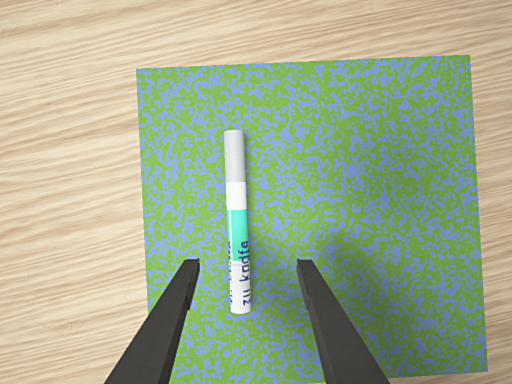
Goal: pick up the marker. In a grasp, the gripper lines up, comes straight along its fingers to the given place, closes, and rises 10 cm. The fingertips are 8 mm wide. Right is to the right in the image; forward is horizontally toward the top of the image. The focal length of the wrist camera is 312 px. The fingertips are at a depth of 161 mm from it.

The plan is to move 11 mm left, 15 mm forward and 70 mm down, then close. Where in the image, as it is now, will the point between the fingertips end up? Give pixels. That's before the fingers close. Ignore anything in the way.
[233, 222]

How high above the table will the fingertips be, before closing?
23 mm

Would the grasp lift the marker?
No.
